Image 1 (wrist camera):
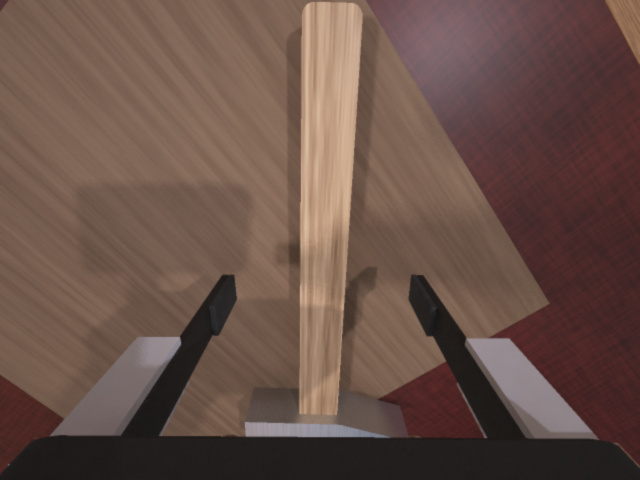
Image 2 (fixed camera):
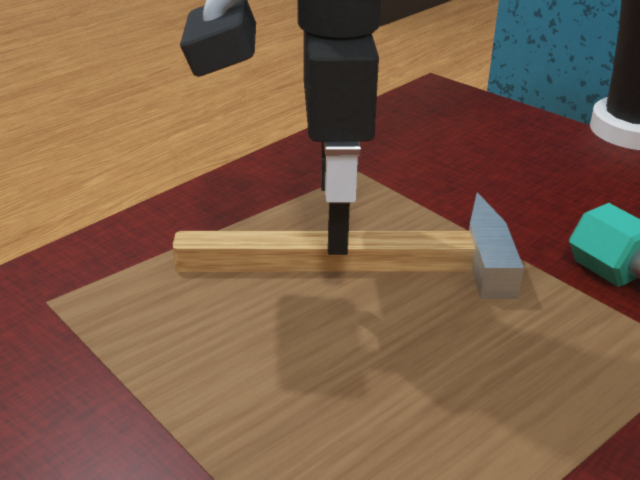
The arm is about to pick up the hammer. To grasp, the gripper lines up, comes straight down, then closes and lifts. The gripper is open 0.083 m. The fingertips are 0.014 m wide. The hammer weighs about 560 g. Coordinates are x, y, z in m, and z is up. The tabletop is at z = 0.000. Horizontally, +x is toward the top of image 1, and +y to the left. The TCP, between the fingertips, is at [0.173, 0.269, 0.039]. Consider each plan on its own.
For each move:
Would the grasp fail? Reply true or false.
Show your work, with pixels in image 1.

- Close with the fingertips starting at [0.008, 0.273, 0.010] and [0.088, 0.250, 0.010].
Open fingertips: [316, 460] and [350, 378]
Their height above the table: 0.010 m
Way in: clear.
The fingers overlap it by 0.017 m from their tips.
Width at the pads: 0.028 m
Once gripped, the pads press on it about 5° from head-on.
Weight: about 560 g
Center of mass: [313, 403], 0.019 m horizontally from the middle of where it's gripped
The pads can hold that.
Answer: false

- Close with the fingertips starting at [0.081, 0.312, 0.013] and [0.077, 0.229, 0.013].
Open fingertips: [257, 389] and [381, 394]
Their height above the table: 0.013 m
Way in: clear.
The fingers overlap it by 0.008 m from their tips.
Width at the pads: 0.024 m
Once gripped, the pads press on it head-on.
Weight: about 560 g
Center of mass: [313, 403], 0.010 m horizontally from the middle of where it's gripped
The pads can hold that.
Answer: false
